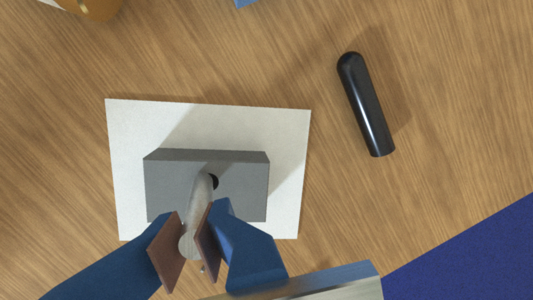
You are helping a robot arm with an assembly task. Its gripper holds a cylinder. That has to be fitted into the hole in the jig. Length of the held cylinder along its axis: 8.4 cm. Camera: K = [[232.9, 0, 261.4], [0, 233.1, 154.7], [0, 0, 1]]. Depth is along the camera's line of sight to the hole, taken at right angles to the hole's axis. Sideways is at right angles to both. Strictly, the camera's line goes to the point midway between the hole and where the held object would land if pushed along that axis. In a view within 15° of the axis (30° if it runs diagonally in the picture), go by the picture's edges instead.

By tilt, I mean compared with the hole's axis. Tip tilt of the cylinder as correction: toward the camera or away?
As correction, the tip should be tilted 4° toward the camera.
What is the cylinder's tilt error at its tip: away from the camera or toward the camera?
The tip is off by 4° away from the camera.
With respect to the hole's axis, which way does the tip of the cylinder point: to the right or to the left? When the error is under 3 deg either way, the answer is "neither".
Left
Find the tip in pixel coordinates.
(202, 182)
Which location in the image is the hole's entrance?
(209, 182)
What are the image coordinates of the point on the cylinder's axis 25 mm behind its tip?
(201, 194)
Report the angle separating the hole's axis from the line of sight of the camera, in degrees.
22
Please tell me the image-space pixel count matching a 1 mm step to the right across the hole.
1.3
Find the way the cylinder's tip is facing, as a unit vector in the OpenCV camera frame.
[-0.21, -0.22, 0.95]
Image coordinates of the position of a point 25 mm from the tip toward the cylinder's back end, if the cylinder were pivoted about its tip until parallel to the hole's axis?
(197, 195)
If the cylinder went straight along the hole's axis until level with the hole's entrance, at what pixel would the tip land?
(203, 180)
